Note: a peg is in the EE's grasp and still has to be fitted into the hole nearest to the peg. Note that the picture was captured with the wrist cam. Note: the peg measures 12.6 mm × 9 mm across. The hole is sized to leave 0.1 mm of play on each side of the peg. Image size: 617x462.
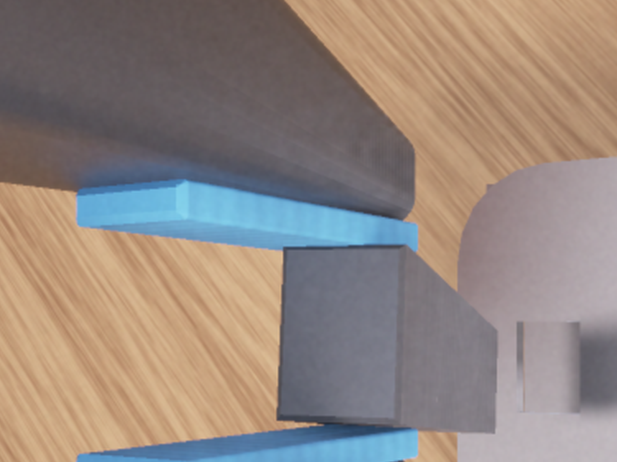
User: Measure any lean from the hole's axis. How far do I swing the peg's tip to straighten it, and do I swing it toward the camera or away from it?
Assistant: 18°, toward the camera

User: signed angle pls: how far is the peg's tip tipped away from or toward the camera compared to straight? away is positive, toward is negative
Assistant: +18°

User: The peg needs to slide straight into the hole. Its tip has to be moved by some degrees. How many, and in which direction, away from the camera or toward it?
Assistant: 18 degrees, toward the camera.

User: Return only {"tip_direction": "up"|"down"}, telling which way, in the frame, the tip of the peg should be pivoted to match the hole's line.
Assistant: {"tip_direction": "up"}

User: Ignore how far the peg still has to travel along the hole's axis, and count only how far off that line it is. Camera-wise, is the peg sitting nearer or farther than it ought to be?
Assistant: farther

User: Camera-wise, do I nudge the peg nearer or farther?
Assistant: nearer

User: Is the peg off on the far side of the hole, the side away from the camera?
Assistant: Yes

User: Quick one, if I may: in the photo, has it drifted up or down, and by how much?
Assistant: Down, 1.1 mm

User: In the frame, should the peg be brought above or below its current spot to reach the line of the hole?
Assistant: Above
